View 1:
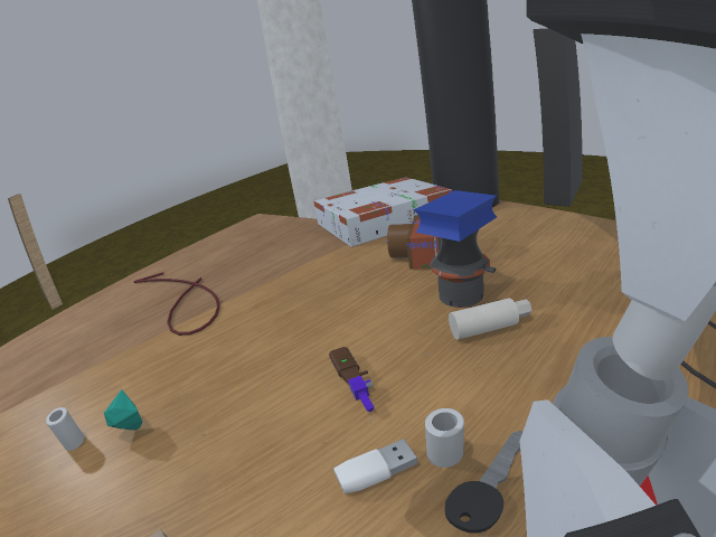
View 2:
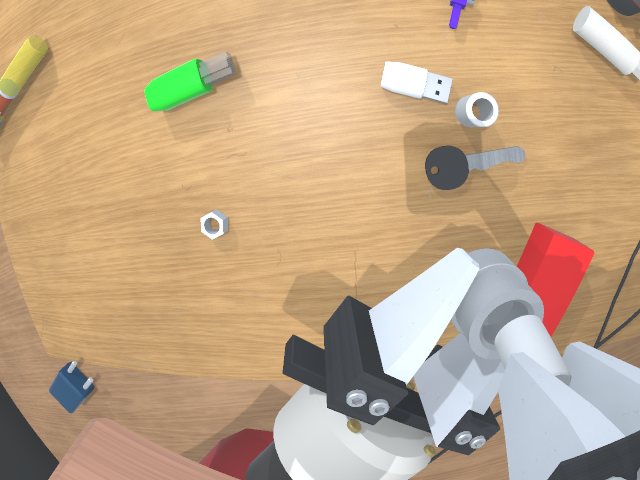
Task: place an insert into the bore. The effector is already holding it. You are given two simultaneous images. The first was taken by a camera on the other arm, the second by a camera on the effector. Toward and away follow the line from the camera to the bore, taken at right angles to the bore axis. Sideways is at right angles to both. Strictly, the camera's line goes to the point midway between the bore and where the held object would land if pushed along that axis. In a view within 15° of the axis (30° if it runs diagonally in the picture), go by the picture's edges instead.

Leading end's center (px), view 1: [644, 351]
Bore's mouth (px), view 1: [634, 372]
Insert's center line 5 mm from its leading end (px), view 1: [657, 331]
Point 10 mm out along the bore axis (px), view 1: [652, 328]
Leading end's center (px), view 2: [518, 334]
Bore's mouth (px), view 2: [507, 326]
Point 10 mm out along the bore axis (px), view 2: [522, 347]
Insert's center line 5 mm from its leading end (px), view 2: [525, 347]
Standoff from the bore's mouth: 0.40 cm
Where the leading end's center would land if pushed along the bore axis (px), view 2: [512, 325]
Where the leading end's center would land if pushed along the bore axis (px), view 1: [637, 368]
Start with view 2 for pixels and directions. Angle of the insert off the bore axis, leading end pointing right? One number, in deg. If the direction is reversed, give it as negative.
7
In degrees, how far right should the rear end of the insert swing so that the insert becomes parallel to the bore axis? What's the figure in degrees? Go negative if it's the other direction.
7
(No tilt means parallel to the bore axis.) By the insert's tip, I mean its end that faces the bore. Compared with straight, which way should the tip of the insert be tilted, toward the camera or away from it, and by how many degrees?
Away from the camera, 7°
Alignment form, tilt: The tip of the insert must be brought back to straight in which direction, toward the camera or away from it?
The tip must be brought back 7° away from the camera.
